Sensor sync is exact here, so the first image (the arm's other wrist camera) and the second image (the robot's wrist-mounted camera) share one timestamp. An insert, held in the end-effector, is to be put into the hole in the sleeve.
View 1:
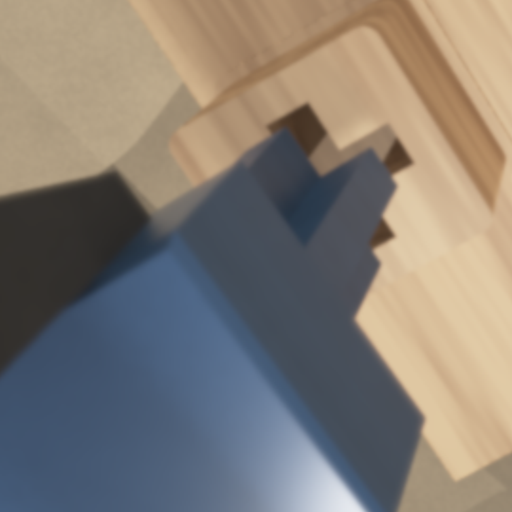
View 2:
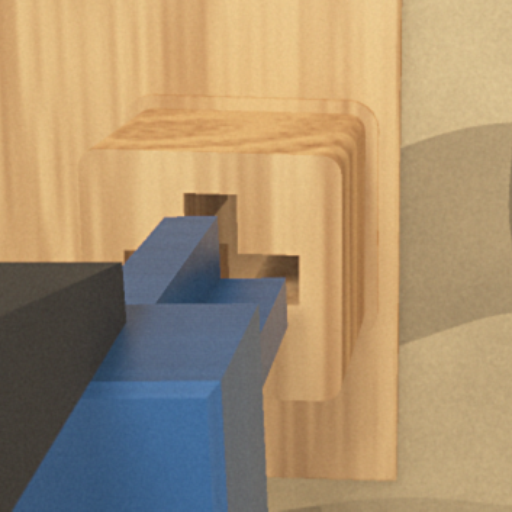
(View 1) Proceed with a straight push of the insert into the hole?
Yes. It's lined up and straight, so guide it straight in.
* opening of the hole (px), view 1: [331, 182]
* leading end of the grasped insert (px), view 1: [314, 207]
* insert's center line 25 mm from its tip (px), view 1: [257, 291]
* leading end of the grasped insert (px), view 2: [195, 303]
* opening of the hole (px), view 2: [212, 277]
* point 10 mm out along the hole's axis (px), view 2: [192, 305]
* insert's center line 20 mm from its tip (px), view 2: [154, 368]
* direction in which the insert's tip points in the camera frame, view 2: [-0.02, -0.20, 0.98]
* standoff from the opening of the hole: 9.5 mm
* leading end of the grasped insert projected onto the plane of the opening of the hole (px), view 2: [213, 277]
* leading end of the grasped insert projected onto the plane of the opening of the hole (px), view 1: [330, 183]
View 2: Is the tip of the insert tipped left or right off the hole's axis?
left
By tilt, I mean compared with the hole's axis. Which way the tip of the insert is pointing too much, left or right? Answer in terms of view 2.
It points too much to the left.
